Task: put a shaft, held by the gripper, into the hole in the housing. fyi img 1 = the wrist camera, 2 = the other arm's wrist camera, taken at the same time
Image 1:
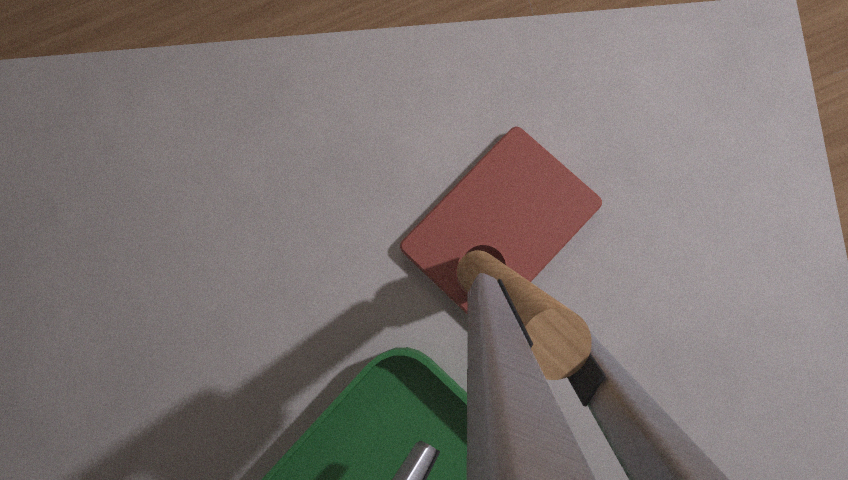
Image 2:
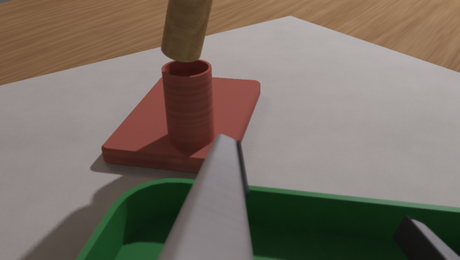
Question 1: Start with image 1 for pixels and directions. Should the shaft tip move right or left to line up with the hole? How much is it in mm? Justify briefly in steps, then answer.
Lower end at [477, 270], hole at [483, 267]
Gap along the axis ≈ 8.5 mm
Pushed straight in, it lands at [476, 272]
Its miss has a component of 7.5 px left
Scale that way ≈ 2.48 px/mm
Offset = 7.5 / 2.48 = 3.0 mm
Answer: 3.0 mm right
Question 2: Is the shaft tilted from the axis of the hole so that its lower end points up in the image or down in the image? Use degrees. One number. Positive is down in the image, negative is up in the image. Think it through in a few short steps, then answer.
Lower end at [477, 270]
50 mm back along its center line: [511, 302]
If it were straight, that would be at [488, 255]
The difference has a component of 46.6 px down in the image
At about 3.47 px/mm, that's 46.6 / 3.47 = 13.4 mm
Its top leans asin(13.4 / 50) = 16° that way, so its lower end points up in the image
Answer: -16
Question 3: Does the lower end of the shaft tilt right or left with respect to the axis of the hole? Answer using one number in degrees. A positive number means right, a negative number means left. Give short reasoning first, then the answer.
Lower end at [477, 270]
50 mm back along its center line: [511, 302]
If it were straight, that would be at [488, 255]
The difference has a component of 21.9 px right
At about 3.48 px/mm, that's 21.9 / 3.48 = 6.3 mm
Its top leans asin(6.3 / 50) = 7° that way, so its lower end points left
Answer: -7
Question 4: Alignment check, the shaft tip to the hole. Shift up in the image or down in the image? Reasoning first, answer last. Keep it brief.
Lower end at [477, 270], hole at [483, 267]
Gap along the axis ≈ 8.5 mm
Pushed straight in, it lands at [476, 272]
Its miss has a component of 5.6 px down in the image
Scale that way ≈ 2.47 px/mm
Offset = 5.6 / 2.47 = 2.3 mm
Answer: Up
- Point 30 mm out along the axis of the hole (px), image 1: [490, 258]
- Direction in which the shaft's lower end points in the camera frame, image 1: [-0.09, -0.12, 0.99]
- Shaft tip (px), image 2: [180, 50]
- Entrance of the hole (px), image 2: [186, 67]
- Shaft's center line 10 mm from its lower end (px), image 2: [185, 28]
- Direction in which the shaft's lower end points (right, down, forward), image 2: [-0.23, 0.75, 0.62]
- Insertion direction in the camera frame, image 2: [0.02, 0.87, 0.50]
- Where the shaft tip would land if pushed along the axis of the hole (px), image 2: [182, 70]
